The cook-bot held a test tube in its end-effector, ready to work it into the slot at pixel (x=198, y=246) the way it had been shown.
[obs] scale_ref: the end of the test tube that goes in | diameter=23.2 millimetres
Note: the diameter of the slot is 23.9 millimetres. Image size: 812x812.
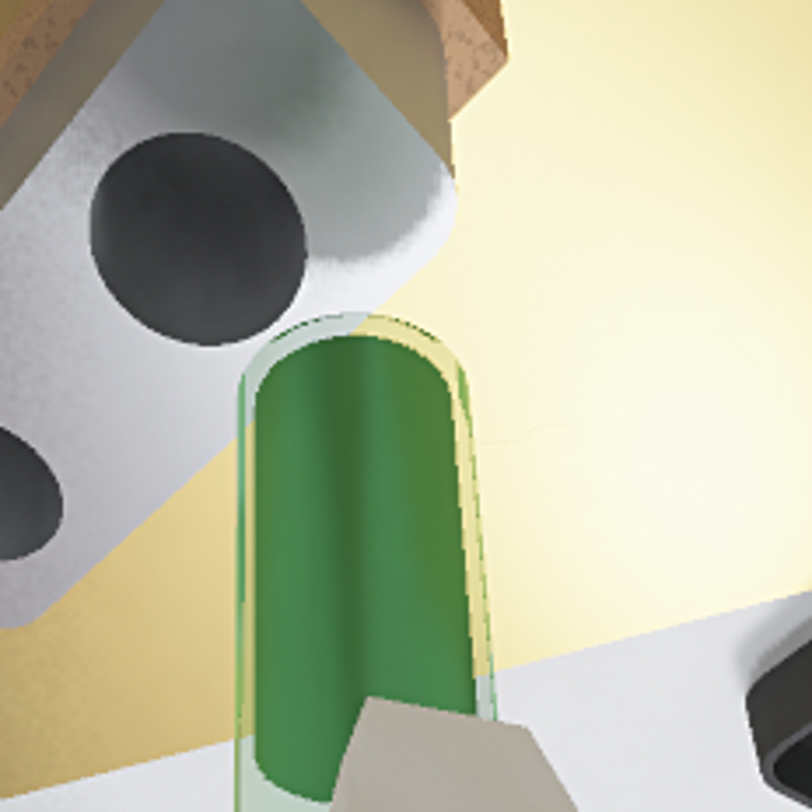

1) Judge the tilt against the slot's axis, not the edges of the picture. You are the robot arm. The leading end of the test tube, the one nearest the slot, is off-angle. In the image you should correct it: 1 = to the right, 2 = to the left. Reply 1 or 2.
1
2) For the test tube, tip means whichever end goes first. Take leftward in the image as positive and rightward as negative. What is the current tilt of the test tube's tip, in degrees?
3°
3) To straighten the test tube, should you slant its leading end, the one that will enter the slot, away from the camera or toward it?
away
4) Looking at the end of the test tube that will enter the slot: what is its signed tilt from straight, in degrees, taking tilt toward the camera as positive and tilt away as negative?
11°
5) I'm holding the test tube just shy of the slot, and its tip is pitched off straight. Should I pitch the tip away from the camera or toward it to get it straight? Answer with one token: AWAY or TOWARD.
AWAY
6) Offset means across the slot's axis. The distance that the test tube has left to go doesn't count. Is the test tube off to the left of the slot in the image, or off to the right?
It's off to the right.
